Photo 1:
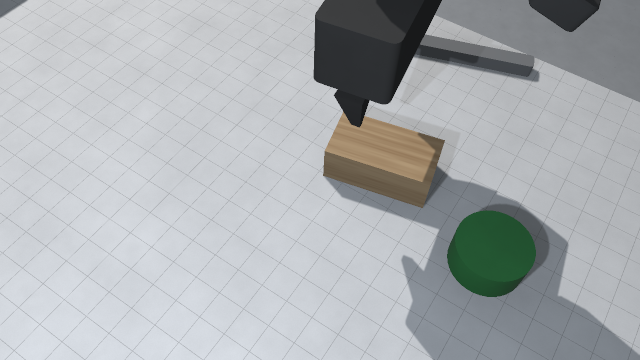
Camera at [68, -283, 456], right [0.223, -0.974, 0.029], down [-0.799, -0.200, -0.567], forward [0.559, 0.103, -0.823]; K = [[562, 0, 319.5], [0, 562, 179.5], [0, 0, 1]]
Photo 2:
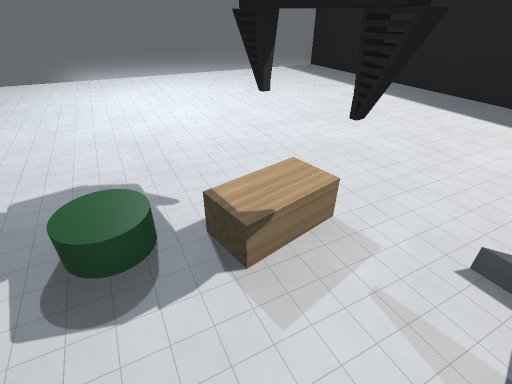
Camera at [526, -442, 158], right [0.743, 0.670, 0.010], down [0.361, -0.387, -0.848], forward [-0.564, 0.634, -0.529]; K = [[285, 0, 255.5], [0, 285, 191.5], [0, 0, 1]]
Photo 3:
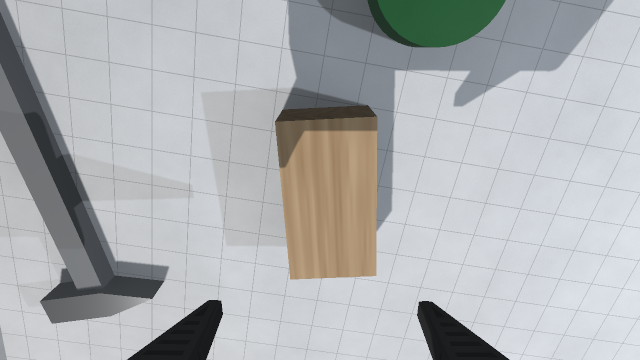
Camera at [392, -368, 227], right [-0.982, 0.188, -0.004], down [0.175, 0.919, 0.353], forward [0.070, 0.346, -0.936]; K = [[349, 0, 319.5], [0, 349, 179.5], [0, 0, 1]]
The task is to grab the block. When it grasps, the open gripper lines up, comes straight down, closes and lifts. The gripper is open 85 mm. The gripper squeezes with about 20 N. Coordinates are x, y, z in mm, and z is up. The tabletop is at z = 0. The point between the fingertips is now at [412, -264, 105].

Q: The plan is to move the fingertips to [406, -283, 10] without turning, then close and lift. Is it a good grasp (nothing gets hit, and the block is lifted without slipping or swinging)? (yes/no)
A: yes
